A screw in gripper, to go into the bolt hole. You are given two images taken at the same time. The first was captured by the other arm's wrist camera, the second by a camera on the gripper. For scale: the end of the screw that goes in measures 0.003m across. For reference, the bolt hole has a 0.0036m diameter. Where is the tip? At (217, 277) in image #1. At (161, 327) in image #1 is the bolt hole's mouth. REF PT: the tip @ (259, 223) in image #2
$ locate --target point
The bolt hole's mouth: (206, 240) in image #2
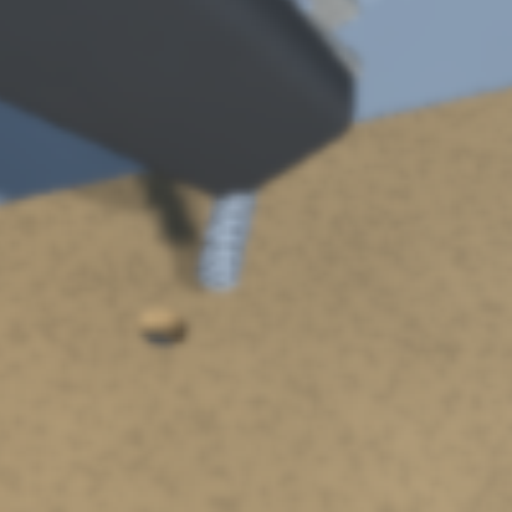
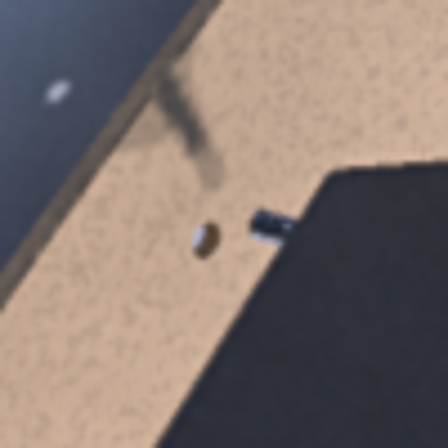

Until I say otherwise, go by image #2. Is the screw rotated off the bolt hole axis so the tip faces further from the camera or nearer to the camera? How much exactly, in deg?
Unclear from this view: somewhere between 21.0° nearer and 12.0° further. A closer look or another angle would help.
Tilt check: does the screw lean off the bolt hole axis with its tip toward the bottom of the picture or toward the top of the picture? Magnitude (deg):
Hard to tell from this view: somewhere between 13.0° up and 19.0° down. I'd look again from closer, or from another side.
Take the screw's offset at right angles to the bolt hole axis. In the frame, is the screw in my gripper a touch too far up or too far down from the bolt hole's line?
up
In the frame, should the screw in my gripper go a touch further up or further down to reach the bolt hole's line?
down
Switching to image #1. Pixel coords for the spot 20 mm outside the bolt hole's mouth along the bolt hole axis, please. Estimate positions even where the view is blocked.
(209, 114)
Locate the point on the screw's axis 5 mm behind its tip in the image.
(229, 221)
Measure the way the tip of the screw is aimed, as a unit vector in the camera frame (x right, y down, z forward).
[-0.03, 0.74, 0.67]
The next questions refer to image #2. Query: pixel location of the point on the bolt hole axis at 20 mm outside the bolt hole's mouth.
(360, 308)
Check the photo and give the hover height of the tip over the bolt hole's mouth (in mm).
4 mm
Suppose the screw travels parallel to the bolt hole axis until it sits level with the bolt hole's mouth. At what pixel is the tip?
(229, 211)
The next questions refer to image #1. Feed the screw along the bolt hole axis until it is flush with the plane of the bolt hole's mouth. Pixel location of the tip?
(207, 319)
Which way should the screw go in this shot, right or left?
It should go left.
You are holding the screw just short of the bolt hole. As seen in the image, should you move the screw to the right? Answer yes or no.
No
